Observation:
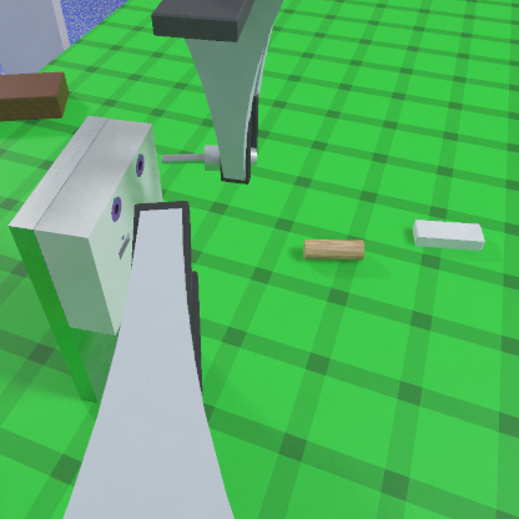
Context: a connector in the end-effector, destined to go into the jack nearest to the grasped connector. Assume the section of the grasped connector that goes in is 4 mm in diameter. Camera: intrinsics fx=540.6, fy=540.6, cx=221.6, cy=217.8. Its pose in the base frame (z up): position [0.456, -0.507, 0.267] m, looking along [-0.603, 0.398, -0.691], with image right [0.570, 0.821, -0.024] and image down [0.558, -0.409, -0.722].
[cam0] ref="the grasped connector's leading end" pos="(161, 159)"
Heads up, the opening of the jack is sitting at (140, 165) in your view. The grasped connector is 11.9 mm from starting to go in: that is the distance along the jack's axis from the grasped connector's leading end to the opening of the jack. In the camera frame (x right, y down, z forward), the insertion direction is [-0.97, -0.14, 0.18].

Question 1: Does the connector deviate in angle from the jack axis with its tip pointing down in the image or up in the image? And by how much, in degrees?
9 deg down
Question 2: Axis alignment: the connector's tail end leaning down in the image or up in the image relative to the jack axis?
up
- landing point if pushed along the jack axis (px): (134, 156)
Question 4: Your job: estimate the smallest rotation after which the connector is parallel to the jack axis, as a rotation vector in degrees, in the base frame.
[-1, 1, -13]
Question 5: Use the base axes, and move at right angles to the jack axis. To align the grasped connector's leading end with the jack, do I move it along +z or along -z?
-z
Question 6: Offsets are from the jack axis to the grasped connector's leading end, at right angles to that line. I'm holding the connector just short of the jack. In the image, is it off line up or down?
up
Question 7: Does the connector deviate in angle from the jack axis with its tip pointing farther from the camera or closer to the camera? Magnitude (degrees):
9 deg closer
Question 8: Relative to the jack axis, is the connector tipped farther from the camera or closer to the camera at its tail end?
farther
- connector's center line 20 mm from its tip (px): (209, 158)
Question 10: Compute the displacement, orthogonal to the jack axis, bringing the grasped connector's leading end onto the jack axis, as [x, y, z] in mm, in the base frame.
[-2.5, 2.7, -7.8]
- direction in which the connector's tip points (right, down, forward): [-1.00, 0.02, 0.03]
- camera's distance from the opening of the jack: 24.0 cm
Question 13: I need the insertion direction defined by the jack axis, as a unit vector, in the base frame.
[-0.74, -0.67, 0.00]
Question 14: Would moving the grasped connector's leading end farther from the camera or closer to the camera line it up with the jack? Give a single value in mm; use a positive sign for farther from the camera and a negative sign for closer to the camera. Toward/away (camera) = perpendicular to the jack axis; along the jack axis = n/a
7.8
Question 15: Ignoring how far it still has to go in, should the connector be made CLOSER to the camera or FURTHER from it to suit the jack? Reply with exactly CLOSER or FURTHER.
FURTHER
